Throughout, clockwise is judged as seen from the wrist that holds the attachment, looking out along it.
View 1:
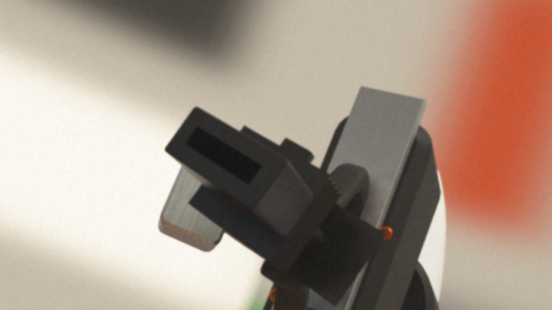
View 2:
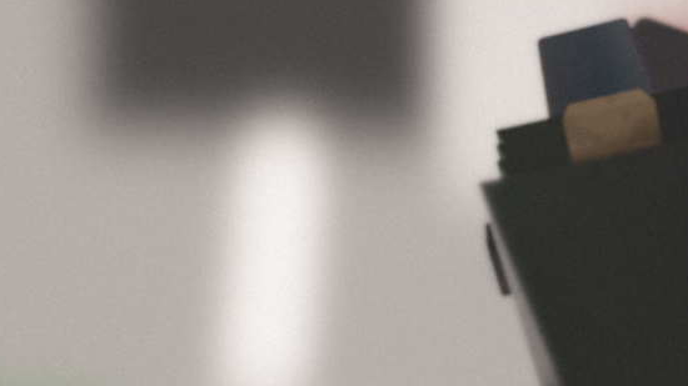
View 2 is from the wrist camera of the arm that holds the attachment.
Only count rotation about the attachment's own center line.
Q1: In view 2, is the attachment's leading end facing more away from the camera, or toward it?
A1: Away
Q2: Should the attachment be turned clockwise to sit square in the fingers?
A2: Yes
